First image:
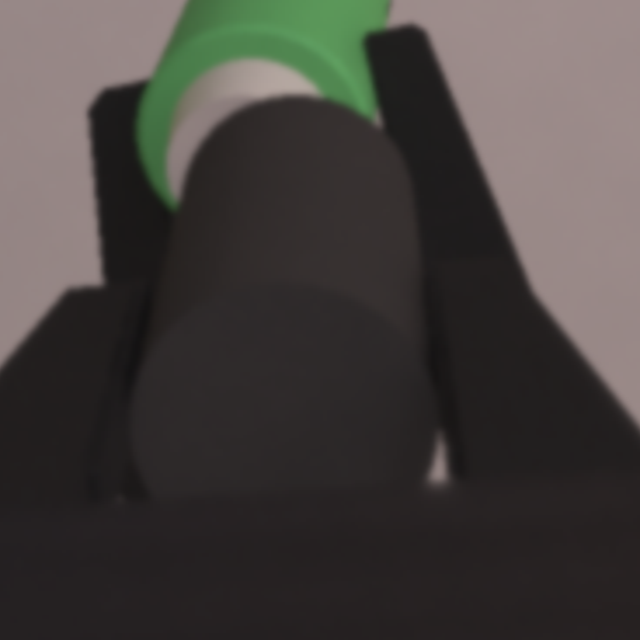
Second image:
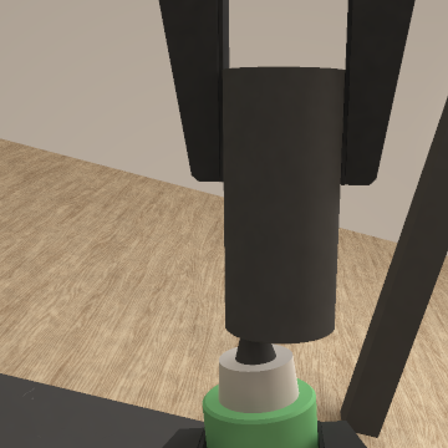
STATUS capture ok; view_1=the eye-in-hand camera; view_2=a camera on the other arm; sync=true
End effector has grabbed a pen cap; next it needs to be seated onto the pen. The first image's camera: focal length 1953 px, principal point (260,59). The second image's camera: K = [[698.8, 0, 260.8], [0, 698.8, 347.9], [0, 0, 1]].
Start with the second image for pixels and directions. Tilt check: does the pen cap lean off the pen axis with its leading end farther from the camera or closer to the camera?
Closer
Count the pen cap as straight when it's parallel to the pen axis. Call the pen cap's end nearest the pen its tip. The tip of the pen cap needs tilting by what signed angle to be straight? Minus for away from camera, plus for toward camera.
-2°
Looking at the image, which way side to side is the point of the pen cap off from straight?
Left
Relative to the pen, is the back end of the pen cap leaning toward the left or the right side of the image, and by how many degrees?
Toward the right side, 4 degrees
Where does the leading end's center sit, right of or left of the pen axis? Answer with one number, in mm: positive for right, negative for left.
5
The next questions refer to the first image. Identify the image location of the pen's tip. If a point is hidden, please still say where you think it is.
(237,192)
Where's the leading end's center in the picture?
(296,204)
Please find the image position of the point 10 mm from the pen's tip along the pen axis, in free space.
(224,239)
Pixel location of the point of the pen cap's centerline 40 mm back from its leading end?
(285,403)
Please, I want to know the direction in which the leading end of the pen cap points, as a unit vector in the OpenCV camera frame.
[0.04, -0.26, 0.97]
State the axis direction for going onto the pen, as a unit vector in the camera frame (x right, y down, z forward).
[0.10, -0.32, 0.94]
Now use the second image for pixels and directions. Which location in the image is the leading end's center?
(279,327)
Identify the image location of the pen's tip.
(253,330)
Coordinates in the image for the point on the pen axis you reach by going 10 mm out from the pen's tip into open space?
(249,278)
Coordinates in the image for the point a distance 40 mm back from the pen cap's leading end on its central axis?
(283,93)
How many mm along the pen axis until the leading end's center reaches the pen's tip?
1 mm
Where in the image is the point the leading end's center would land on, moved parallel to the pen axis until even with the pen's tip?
(280,332)
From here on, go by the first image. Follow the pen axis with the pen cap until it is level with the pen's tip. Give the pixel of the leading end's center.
(297,200)
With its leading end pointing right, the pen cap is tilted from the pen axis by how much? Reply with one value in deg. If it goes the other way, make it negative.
-3
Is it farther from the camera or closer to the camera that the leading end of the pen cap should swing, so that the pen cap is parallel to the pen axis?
Closer
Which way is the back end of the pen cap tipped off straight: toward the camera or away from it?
The back end is tipped toward the camera.
